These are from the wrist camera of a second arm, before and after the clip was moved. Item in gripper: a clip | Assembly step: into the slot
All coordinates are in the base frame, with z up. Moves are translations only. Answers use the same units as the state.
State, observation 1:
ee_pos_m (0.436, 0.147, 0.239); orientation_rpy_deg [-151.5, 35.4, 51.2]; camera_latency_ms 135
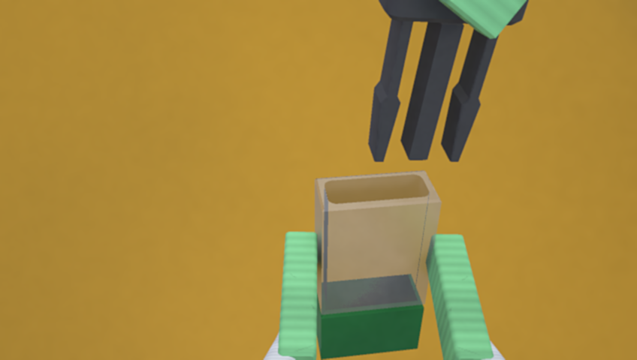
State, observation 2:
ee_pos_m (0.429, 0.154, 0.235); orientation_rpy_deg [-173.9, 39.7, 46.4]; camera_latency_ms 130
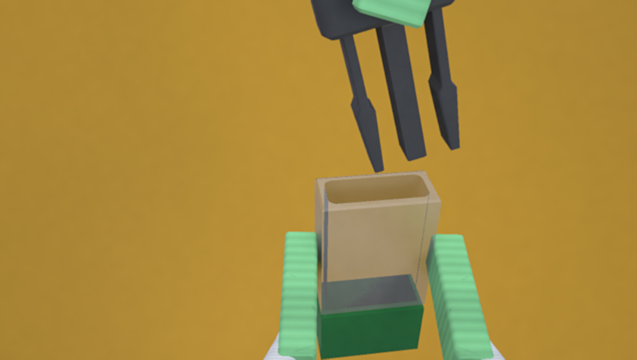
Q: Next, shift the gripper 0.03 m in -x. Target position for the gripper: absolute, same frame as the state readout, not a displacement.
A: (0.399, 0.154, 0.235)
